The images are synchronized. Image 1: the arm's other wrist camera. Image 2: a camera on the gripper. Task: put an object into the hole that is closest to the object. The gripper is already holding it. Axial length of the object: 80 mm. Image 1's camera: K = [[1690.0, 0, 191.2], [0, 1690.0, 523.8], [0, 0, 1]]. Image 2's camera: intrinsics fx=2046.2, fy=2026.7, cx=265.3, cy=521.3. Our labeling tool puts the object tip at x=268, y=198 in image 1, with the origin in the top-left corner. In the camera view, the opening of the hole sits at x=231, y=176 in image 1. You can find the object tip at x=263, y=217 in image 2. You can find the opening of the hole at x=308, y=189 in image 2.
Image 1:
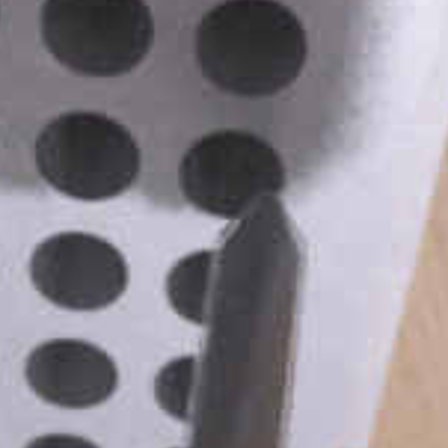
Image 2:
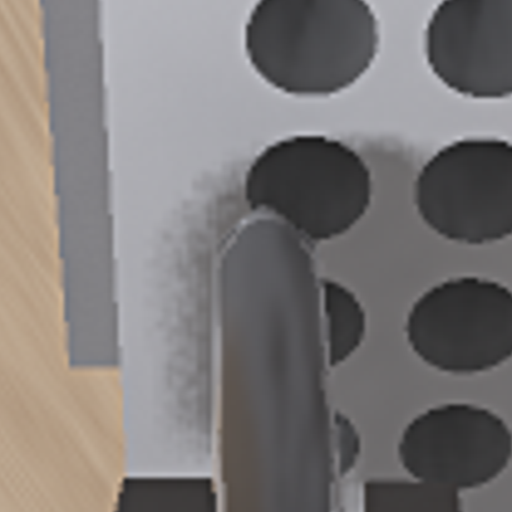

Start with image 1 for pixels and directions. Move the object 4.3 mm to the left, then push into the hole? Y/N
No. Swing the object's tail end 3 deg to the right and 4 deg toward the viewer, pivoting on its tip. Then make that move, and slide it straight in.
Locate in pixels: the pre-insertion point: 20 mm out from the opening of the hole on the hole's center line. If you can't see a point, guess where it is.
x=222, y=285
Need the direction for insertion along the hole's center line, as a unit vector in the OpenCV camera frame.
[0.07, -0.72, 0.69]
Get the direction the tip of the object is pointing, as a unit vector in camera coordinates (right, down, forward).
[0.11, -0.76, 0.64]
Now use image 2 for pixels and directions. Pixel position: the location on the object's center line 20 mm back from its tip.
x=269, y=330
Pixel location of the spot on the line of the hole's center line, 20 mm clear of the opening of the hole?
x=308, y=310
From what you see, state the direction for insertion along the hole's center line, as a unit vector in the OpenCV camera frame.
[0.02, -0.68, 0.74]
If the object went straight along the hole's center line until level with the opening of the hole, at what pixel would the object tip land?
x=264, y=193
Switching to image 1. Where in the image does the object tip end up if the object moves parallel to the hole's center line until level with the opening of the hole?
x=269, y=176
